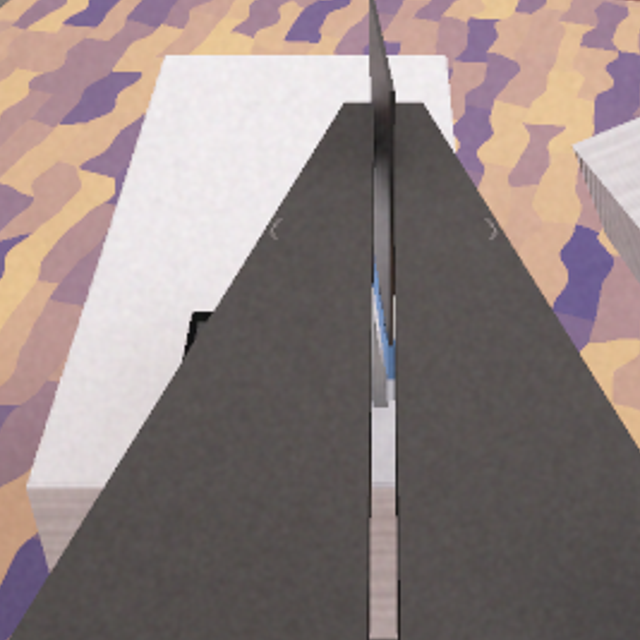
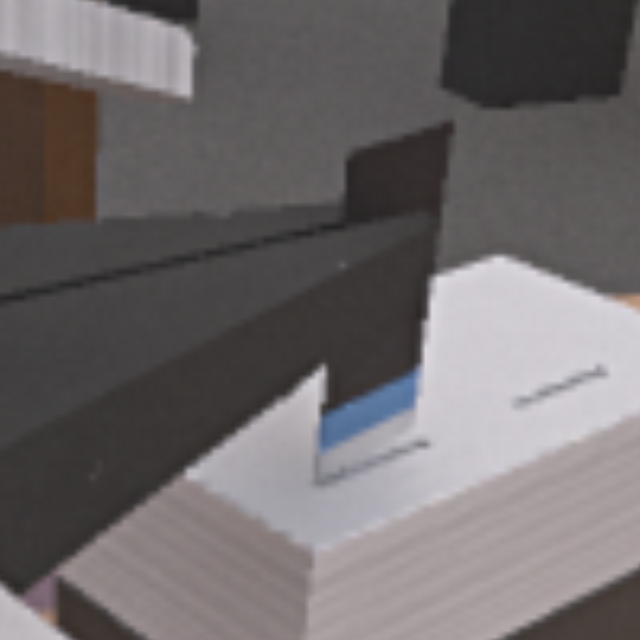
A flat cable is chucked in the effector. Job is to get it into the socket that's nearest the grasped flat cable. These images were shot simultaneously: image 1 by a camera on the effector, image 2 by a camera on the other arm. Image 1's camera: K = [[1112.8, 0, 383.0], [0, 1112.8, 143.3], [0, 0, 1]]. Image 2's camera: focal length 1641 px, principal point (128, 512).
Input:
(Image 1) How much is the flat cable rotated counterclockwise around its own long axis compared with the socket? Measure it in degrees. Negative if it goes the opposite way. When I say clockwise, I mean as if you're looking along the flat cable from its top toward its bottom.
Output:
6
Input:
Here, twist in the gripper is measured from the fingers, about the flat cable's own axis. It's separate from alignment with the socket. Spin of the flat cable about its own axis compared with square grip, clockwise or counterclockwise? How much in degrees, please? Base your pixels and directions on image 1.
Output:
Counterclockwise, 6°
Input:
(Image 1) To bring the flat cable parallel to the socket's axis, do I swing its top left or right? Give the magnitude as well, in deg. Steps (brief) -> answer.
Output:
Bottom at (381, 339)
30 mm back along its center line: (381, 167)
If it were straight, that would be at (381, 167)
The difference has a component of 0.0 px right
At about 7.94 px/mm, that's 0.0 / 7.94 = 0.0 mm
Its top leans asin(0.0 / 30) = 0° that way
Final answer: 0°
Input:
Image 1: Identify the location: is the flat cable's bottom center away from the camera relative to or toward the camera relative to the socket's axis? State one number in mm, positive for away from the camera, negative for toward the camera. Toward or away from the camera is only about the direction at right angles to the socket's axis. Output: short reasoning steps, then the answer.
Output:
Image 1: bottom at (381, 339), socket at (381, 341)
Image 2: bottom at (364, 451), socket at (371, 461)
Let g be the gap along the axis, d the offset away from image 1's camera, and s the offset to the right in image 1
s ≈ 0.1 mm
In image 1 it looks 0.3 mm out along the axis: 0.71 g + 0.7 d = 0.3
In image 2 it looks -1.2 mm across the axis (right is positive): 0.65 d + 0.76 s = -1.2
Solving: g = 2.4 mm, d = -2.0 mm
Final answer: -2.0
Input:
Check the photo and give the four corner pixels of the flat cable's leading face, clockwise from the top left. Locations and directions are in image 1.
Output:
(370, 285), (376, 285), (394, 400), (387, 400)
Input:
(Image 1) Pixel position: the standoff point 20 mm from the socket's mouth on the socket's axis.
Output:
(381, 233)
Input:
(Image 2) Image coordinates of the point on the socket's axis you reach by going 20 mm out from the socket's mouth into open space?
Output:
(386, 340)
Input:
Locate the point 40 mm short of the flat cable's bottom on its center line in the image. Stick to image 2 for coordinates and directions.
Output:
(395, 194)
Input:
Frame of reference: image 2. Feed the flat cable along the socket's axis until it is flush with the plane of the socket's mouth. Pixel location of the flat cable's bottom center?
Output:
(362, 465)
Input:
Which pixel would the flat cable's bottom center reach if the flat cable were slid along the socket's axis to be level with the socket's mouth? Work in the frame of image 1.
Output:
(381, 351)
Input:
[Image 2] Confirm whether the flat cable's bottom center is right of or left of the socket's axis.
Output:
Left
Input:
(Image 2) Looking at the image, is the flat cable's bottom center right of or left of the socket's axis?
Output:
Left
